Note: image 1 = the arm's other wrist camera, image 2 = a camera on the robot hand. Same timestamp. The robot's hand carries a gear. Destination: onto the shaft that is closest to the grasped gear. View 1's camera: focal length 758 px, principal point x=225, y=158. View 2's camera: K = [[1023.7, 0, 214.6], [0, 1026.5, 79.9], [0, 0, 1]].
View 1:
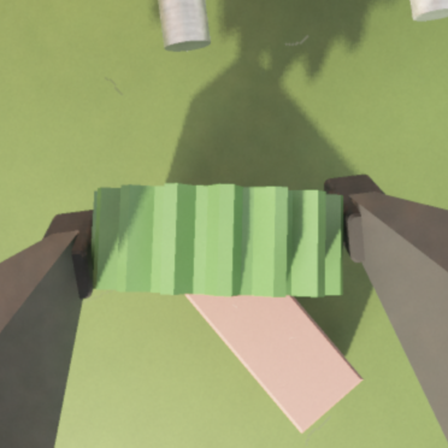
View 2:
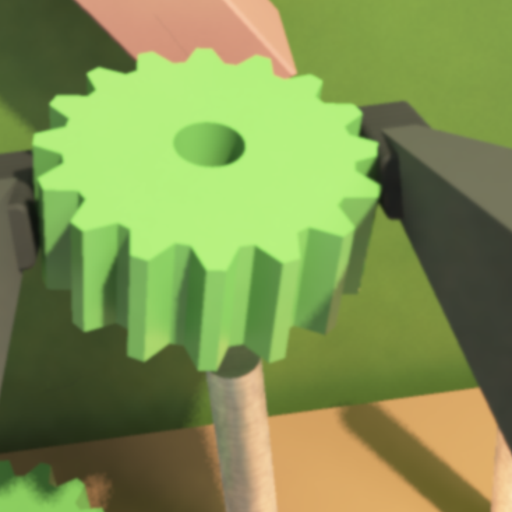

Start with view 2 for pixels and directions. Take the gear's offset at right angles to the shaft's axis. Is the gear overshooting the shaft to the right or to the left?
left

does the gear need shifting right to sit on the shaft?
yes

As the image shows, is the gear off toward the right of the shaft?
No

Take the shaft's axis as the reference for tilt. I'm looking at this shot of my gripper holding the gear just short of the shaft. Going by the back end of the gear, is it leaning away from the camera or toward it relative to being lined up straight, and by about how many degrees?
Toward the camera, 4°

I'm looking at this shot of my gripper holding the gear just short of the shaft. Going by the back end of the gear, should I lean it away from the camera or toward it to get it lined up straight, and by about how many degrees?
Away from the camera, 4°

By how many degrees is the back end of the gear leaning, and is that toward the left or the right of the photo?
9°, toward the right.

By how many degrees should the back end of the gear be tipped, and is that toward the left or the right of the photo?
9°, toward the left.

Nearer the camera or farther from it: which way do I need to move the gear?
Farther from it.
